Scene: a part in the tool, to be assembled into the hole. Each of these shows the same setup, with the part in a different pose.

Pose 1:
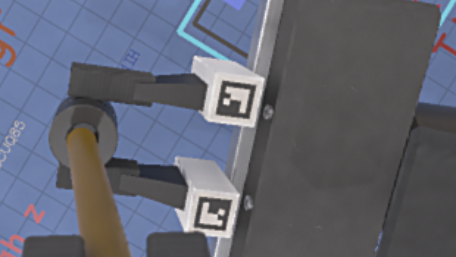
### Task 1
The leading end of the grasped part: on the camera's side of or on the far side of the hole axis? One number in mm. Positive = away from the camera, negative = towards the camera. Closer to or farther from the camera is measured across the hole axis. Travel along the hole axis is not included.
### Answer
-2
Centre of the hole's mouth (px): [83, 138]
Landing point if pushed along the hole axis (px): [82, 134]
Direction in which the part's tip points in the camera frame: [-0.13, -0.25, 0.96]

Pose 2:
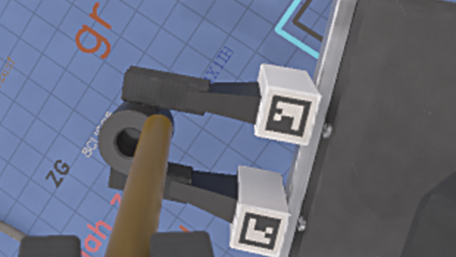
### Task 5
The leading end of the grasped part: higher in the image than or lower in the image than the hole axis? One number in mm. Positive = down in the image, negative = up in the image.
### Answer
-9
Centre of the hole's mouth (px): [130, 143]
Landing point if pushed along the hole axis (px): [162, 121]
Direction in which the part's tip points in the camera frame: [0.13, -0.30, 0.95]

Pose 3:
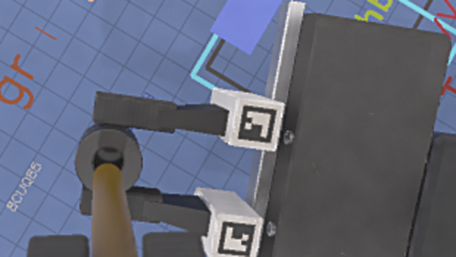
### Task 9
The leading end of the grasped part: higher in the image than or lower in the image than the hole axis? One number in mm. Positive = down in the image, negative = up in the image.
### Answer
3
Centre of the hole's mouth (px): [108, 162]
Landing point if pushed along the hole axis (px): [107, 170]
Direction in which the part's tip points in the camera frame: [-0.05, -0.11, 0.99]

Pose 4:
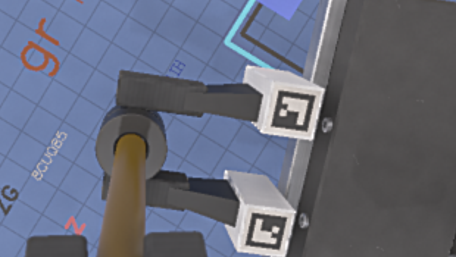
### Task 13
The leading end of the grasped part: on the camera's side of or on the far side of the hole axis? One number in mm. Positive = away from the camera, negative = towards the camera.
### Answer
0
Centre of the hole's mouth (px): [131, 149]
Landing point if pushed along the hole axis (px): [131, 148]
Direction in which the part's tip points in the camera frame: [0.04, -0.22, 0.97]

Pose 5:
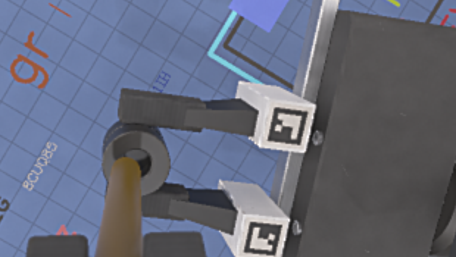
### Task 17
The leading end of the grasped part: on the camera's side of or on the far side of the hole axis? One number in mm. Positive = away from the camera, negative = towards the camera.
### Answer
-1
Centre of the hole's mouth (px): [136, 164]
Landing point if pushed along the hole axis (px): [125, 163]
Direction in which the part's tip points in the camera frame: [0.02, -0.13, 0.99]

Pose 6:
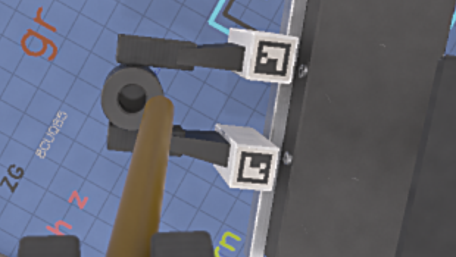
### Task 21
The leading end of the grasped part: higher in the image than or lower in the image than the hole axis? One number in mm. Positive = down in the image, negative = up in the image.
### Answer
-2
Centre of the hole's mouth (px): [132, 99]
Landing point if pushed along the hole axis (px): [155, 95]
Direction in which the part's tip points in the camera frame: [0.13, -0.37, 0.92]

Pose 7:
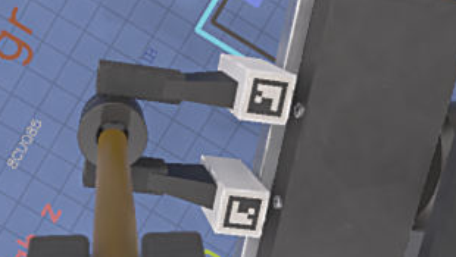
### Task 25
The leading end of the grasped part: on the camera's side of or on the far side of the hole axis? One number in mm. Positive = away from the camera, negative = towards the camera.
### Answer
0
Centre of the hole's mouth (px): [112, 137]
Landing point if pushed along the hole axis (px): [112, 137]
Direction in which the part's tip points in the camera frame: [-0.03, -0.25, 0.97]

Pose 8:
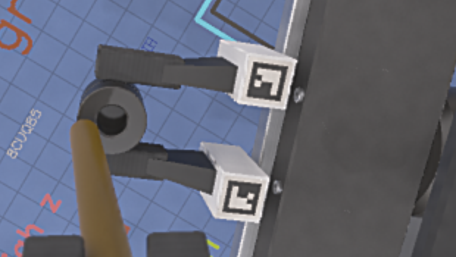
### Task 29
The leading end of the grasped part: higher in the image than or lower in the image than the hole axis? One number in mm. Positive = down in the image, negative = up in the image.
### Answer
2
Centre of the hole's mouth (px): [112, 121]
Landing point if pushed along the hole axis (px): [85, 127]
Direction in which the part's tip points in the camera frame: [-0.12, -0.28, 0.95]
